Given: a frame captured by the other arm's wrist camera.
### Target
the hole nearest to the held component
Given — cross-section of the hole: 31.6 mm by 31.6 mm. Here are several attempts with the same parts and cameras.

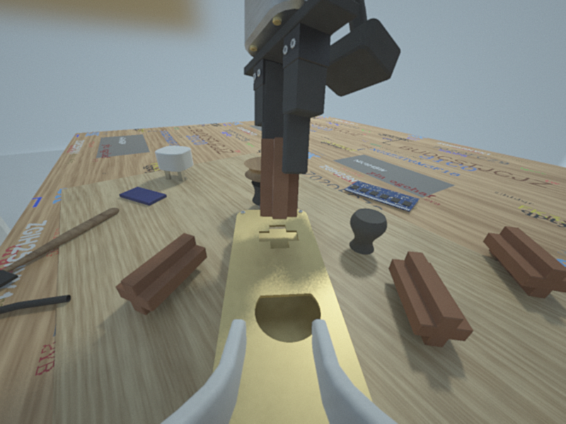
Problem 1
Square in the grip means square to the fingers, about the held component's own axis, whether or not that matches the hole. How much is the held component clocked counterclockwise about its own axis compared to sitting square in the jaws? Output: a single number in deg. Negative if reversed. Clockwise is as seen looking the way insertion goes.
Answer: -24.5
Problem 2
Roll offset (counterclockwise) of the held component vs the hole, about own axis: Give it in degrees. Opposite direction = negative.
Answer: -0.4
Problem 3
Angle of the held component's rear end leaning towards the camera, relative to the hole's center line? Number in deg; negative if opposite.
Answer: -20.5
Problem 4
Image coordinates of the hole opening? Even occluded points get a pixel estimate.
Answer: [278, 235]

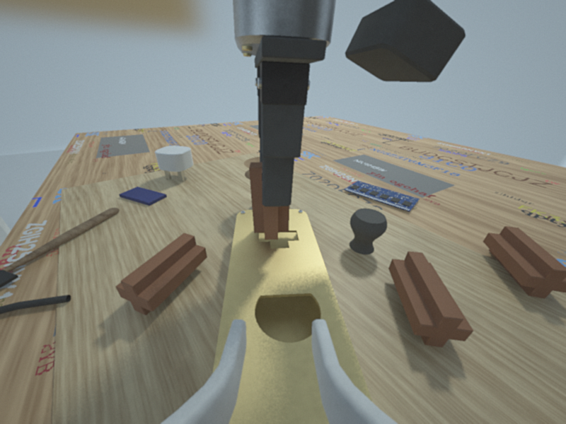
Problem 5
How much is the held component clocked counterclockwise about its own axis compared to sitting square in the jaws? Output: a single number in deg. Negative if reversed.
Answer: -5.4
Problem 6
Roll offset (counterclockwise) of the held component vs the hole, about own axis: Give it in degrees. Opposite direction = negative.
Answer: -3.0
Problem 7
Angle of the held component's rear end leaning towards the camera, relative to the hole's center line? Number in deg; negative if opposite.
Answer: 1.6
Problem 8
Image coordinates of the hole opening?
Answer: [278, 235]

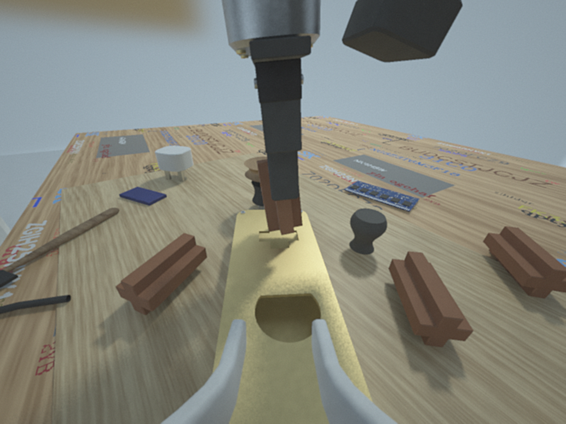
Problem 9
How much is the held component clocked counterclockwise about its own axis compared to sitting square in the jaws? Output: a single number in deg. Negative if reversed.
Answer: 5.1
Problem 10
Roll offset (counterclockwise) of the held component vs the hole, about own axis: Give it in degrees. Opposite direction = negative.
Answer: 4.6
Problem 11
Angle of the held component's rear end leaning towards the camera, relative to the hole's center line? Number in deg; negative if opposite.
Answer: -6.3
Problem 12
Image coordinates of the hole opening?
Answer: [278, 235]

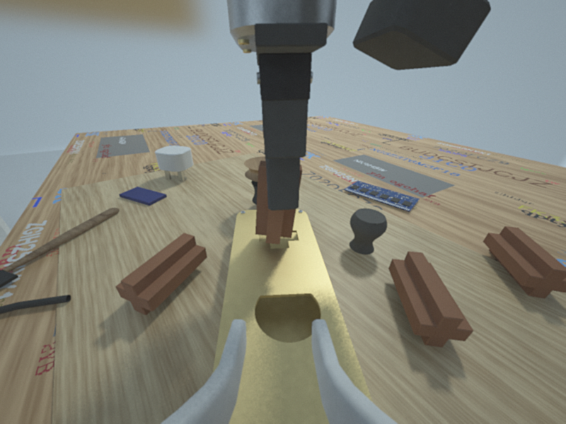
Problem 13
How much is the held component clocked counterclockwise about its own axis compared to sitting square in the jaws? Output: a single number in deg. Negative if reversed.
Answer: -6.2
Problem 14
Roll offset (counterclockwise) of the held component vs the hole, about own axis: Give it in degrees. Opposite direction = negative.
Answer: -6.3
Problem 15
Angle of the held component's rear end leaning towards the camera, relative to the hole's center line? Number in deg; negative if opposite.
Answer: 1.6
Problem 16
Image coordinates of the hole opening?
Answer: [278, 235]

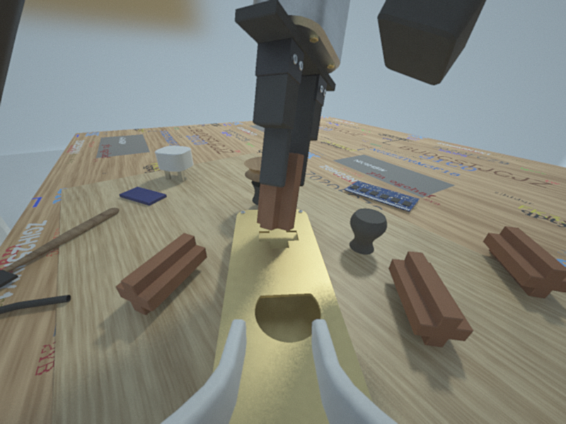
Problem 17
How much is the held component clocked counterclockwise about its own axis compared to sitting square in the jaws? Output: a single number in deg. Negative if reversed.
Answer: 0.0
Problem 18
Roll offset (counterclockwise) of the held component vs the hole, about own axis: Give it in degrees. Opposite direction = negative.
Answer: -34.5
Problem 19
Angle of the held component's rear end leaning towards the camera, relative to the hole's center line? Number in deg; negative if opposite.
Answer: -19.5
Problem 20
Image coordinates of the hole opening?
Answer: [278, 235]

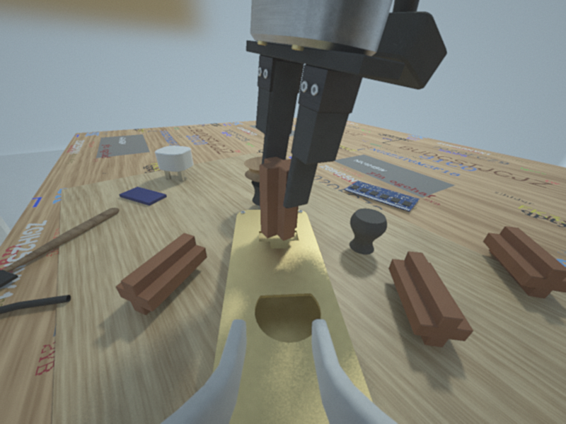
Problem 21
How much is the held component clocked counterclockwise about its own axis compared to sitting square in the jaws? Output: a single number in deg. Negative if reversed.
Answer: 2.9
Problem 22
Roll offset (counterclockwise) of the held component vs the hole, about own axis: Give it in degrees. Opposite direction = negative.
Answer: 28.4
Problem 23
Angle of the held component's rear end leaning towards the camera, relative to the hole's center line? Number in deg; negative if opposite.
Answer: 0.0
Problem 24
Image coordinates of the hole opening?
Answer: [278, 235]

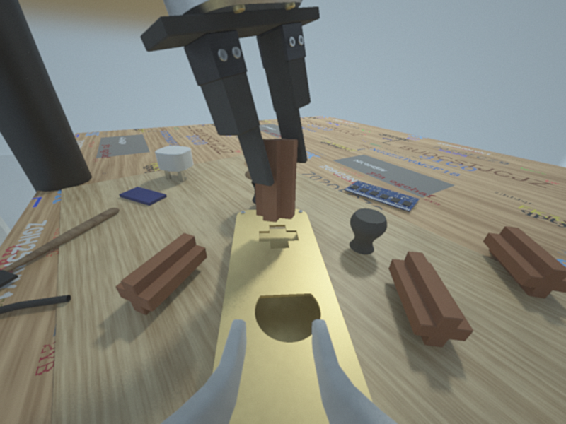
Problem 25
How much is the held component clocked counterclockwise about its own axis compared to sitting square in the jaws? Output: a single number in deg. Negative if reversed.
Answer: 26.2
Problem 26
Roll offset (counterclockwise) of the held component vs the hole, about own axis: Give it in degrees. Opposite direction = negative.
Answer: -22.1
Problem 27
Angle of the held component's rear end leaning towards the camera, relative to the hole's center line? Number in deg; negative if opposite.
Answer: -11.3
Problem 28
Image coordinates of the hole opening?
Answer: [278, 235]

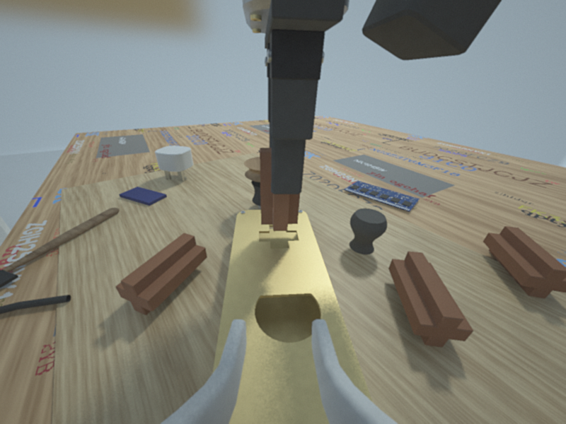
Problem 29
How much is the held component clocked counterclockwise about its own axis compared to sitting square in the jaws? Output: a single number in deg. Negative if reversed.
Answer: 0.0
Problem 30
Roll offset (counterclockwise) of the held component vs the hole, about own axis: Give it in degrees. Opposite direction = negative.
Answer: 0.0
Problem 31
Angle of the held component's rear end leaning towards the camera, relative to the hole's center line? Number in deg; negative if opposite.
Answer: 0.0
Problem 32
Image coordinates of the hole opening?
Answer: [278, 235]
